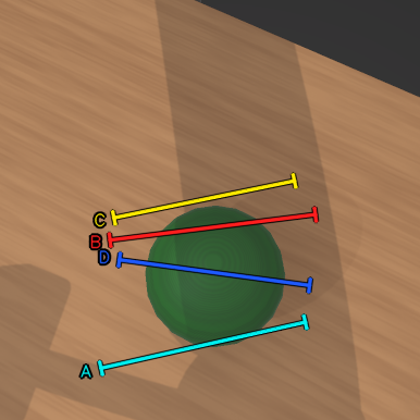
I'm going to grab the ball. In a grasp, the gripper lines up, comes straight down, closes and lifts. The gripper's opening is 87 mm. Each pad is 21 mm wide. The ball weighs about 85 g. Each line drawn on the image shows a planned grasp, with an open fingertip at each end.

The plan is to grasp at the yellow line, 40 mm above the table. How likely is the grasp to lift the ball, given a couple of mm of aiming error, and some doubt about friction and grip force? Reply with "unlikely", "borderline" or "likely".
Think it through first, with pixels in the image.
Open fingertips: [113, 217] and [294, 180]
Way in: clear.
The fingers overlap it by 13 mm from their tips.
They meet a corner or a slope.
That's too steep for friction to hold.
Answer: unlikely
